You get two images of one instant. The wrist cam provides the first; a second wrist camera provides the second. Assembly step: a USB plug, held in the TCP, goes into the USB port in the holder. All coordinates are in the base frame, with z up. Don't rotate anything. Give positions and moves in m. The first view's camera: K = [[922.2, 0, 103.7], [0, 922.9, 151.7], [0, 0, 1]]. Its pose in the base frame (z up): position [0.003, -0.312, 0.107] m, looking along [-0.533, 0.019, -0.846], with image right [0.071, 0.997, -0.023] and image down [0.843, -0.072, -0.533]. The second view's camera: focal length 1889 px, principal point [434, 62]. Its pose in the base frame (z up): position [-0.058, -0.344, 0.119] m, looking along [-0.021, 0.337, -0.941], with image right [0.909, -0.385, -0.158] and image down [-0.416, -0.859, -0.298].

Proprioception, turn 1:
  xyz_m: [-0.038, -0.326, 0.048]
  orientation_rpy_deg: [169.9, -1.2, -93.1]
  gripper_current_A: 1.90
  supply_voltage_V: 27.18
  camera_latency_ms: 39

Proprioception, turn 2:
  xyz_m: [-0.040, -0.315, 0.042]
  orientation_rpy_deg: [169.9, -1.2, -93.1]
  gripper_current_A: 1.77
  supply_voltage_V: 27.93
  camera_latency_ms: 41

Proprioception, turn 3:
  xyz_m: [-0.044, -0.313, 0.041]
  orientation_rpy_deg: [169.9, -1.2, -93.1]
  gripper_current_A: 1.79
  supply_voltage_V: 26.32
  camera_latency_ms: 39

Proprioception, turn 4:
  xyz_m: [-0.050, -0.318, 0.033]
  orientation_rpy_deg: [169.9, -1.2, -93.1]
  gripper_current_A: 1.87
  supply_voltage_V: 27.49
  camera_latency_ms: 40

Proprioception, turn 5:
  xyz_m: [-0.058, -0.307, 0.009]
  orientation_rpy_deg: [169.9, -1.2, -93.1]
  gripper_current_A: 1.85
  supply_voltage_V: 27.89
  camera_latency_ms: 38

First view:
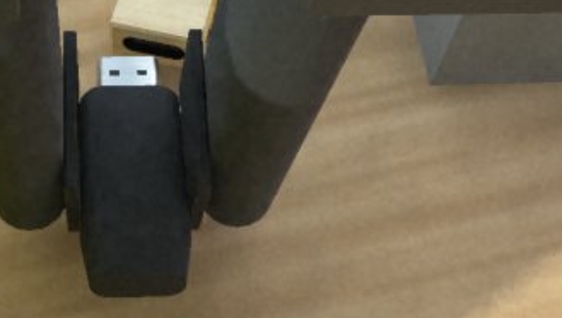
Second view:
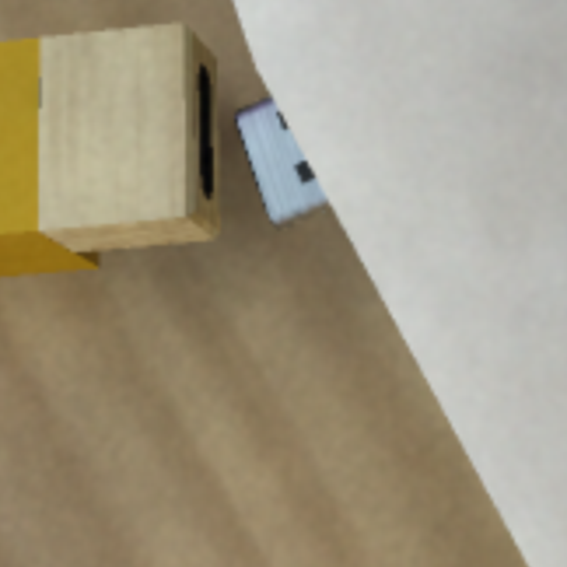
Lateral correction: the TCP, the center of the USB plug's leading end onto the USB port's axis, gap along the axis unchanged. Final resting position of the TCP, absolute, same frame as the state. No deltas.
[-0.057, -0.304, 0.009]

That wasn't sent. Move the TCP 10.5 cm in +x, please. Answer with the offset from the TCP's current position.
[0.105, 0.000, 0.000]
